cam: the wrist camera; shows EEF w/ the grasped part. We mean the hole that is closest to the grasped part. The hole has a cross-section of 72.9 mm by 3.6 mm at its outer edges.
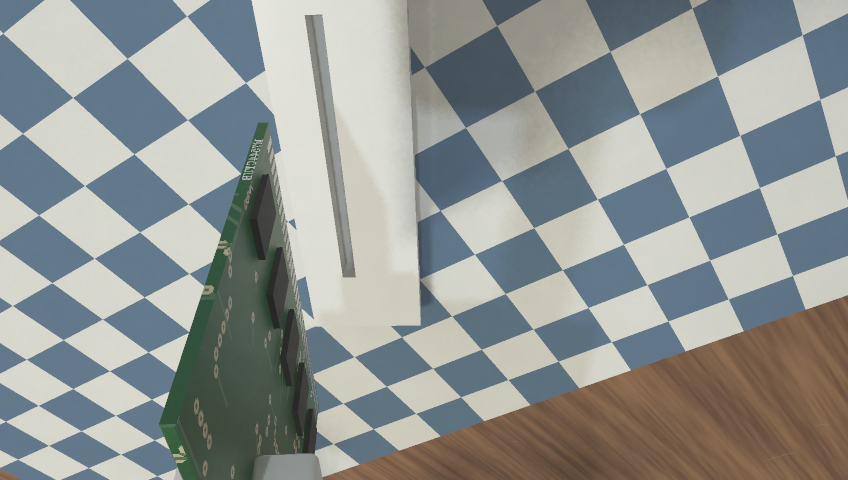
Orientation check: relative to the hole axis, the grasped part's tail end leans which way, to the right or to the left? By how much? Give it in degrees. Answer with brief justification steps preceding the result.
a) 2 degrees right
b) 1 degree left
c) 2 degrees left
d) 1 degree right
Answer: Leading end at [293, 287]
30 mm back along its center line: [271, 420]
If it were straight, that would be at [262, 424]
The difference has a component of 7.7 px to the right
At about 6.58 px/mm, that's 7.7 / 6.58 = 1.2 mm
Its tail end leans asin(1.2 / 30) = 2° that way, so its leading end points to the left
Answer: a

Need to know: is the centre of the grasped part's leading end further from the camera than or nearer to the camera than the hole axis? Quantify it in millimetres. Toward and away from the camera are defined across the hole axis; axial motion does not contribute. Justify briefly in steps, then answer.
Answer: Leading end at [293, 287], hole at [334, 166]
Gap along the axis ≈ 39.8 mm
Pushed straight in, it lands at [321, 168]
Its miss has a component of 5.0 px further from the camera
Scale that way ≈ 3.46 px/mm
Offset = 5.0 / 3.46 = 1.4 mm
Answer: further, 1.4 mm

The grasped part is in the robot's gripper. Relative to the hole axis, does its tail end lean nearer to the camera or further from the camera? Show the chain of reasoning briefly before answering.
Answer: If it were straight, the grasped part would be seen about 46° from end-on
It's seen about 44° from end-on
Its tail end leans 46 - 44 = 2° nearer to the camera, so its leading end points further from the camera
Answer: nearer
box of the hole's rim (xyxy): [304, 14, 355, 277]
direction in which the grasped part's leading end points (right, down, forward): [-0.05, -0.62, 0.78]
